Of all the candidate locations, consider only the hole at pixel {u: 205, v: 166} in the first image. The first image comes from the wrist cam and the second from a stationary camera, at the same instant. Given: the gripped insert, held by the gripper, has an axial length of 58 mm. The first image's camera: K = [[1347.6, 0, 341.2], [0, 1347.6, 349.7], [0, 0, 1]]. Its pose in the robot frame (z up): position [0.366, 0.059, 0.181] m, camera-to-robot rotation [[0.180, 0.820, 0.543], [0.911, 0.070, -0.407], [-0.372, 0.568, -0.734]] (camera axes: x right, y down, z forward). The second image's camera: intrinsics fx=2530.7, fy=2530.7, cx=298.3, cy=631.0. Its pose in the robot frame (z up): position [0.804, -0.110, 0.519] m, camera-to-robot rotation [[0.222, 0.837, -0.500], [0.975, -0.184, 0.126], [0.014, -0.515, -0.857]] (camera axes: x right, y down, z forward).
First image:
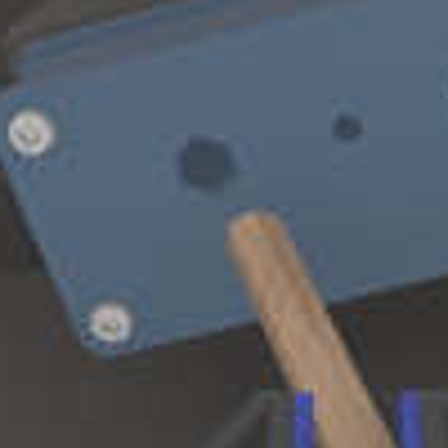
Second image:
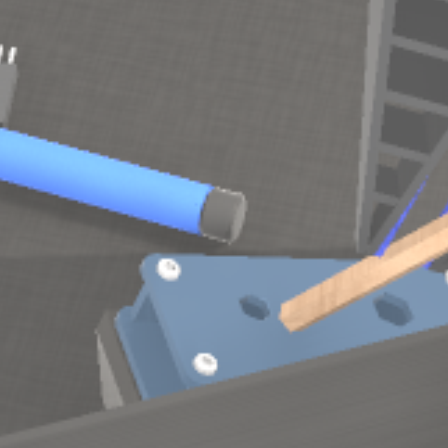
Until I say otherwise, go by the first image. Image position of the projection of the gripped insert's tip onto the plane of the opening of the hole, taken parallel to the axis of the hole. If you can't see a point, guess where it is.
(255, 214)
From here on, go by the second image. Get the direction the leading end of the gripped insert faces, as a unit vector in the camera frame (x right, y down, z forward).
[-0.67, 0.28, 0.68]
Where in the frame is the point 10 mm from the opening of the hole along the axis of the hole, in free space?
(271, 278)
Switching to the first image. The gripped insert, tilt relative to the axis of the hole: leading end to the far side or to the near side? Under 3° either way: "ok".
Near side
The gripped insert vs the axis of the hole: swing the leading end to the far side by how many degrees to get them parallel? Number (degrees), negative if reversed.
10
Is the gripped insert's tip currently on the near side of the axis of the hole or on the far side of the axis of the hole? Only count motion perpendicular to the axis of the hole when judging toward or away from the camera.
Far side
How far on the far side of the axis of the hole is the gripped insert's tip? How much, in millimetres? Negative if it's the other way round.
5.6
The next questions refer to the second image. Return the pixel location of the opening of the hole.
(255, 306)
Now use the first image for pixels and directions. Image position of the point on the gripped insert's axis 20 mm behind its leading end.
(302, 336)
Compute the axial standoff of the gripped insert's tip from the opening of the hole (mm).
5.6
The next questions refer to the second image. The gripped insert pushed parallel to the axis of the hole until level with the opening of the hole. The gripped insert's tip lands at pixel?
(282, 333)
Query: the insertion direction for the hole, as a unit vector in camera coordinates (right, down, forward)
[-0.38, 0.58, 0.72]
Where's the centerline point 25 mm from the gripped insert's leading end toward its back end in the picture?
(365, 277)
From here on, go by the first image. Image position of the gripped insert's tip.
(253, 233)
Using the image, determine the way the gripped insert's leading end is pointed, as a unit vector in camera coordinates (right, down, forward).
[-0.34, -0.67, 0.66]
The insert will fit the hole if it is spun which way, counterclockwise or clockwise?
counterclockwise
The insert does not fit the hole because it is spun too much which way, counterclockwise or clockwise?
clockwise
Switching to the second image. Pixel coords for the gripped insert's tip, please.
(291, 317)
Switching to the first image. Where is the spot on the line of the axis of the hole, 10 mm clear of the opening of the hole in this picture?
(198, 198)
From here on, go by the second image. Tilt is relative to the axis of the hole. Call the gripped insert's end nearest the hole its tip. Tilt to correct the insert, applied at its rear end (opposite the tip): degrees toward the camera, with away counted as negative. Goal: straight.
-5°
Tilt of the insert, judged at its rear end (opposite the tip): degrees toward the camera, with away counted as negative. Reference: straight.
5°
